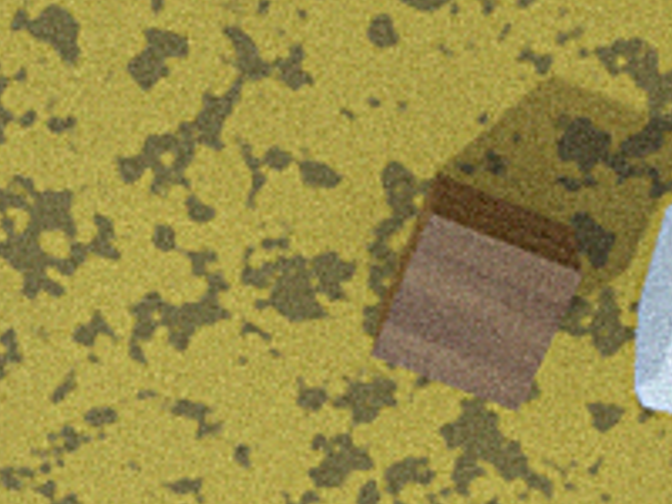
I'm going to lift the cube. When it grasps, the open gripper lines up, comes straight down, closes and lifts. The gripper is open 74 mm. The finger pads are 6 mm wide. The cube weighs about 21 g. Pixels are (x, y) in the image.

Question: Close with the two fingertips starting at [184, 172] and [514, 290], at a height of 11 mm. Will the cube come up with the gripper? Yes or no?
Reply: No
